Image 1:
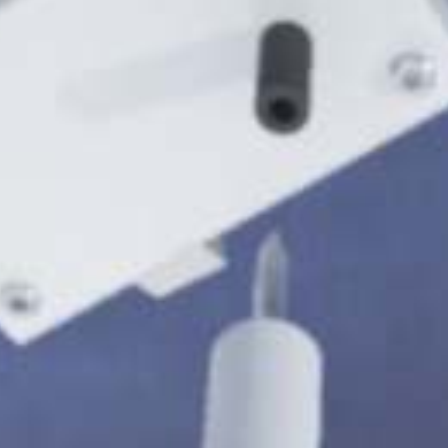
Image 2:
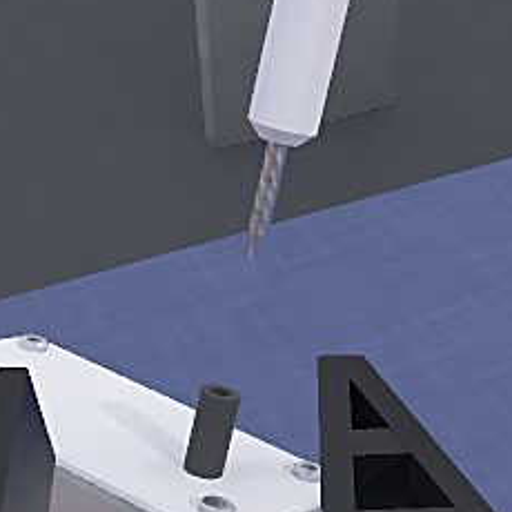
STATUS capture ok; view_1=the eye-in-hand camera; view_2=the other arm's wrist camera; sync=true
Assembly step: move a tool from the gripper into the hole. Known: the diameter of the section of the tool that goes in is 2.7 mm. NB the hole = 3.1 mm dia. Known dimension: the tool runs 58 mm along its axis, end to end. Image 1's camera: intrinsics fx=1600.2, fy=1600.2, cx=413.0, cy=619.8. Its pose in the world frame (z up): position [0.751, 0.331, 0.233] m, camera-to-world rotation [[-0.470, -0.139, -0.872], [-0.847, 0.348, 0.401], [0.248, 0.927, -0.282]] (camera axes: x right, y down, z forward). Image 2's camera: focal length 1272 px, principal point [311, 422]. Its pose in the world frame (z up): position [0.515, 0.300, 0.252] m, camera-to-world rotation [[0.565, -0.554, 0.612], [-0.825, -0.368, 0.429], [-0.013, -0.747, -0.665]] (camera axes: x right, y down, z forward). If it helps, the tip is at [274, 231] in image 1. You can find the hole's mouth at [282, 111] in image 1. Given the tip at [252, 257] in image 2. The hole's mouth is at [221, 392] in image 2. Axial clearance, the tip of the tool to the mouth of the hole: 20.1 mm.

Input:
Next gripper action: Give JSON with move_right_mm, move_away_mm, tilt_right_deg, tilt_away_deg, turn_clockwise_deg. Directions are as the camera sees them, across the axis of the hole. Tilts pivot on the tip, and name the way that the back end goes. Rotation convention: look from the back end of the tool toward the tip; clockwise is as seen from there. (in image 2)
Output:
{"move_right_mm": 0.0, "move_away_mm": 0.0, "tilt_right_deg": 0, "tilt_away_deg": 0, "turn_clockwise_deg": 0}
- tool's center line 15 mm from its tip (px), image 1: [268, 336]
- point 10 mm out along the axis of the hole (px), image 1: [278, 168]
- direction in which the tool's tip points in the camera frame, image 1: [-0.02, -0.77, 0.64]
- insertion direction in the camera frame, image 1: [-0.02, -0.77, 0.64]
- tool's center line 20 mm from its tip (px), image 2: [285, 113]
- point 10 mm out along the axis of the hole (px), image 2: [236, 326]
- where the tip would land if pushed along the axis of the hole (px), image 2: [221, 392]
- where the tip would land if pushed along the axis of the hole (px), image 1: [282, 111]
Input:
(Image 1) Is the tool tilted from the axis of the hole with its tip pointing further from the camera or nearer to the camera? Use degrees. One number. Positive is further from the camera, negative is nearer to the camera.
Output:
0
